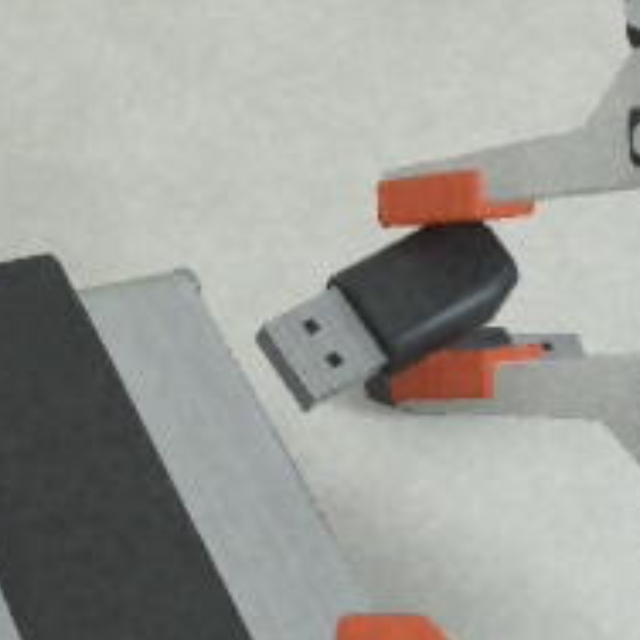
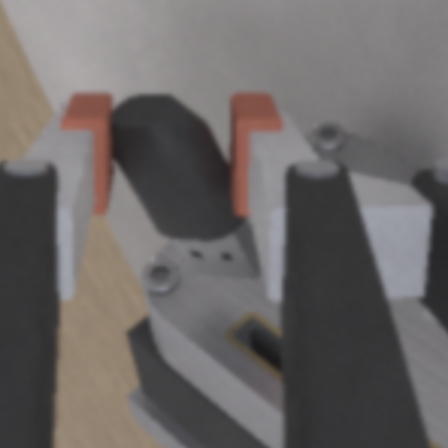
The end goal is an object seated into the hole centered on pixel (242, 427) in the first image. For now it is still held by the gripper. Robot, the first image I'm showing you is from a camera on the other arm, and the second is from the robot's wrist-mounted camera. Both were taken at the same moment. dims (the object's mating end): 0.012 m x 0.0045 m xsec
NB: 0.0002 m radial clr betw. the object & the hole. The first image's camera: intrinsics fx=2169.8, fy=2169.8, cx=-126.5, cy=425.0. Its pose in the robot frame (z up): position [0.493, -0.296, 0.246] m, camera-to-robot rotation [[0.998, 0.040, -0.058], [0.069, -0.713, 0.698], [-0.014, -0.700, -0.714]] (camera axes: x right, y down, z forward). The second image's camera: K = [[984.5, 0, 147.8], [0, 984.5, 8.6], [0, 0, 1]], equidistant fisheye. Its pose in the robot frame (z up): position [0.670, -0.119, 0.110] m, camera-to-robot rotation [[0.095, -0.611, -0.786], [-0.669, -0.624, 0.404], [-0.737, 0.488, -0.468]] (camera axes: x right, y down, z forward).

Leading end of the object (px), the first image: [282, 369]
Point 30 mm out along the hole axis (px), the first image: [465, 381]
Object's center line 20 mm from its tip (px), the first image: [407, 301]
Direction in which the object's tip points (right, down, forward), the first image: [-0.86, 0.45, -0.23]
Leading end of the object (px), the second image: [229, 266]
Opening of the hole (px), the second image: [269, 347]
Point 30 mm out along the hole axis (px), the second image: [261, 230]
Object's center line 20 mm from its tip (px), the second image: [182, 181]
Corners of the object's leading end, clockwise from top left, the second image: [201, 253], [268, 257], [258, 280], [191, 275]
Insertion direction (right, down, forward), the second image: [0.13, 0.78, 0.61]
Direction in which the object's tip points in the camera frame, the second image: [0.39, 0.78, 0.50]
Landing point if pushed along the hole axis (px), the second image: [233, 302]
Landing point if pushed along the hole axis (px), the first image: [209, 384]

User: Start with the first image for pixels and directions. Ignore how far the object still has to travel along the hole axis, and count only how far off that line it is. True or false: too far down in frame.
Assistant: False

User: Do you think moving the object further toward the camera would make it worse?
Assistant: No

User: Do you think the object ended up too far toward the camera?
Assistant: No

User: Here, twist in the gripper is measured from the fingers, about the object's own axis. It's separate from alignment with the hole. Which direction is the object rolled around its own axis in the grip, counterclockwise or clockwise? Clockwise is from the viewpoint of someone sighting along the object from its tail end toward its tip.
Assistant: Clockwise

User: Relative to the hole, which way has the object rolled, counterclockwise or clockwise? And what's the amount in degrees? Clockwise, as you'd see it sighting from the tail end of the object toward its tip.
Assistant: 24° counterclockwise

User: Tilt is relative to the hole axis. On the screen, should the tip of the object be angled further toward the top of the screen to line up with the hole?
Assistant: Yes

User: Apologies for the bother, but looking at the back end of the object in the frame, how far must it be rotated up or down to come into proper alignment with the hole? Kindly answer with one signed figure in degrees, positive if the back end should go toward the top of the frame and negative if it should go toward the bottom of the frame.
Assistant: -16°

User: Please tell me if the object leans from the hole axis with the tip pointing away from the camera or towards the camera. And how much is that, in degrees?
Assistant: 3° towards

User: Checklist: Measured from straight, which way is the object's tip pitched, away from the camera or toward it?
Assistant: The tip is pitched 3° toward the camera.

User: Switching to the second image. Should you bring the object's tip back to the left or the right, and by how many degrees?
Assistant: The left, 15°

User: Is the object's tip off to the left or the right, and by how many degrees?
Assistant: The right, 15°
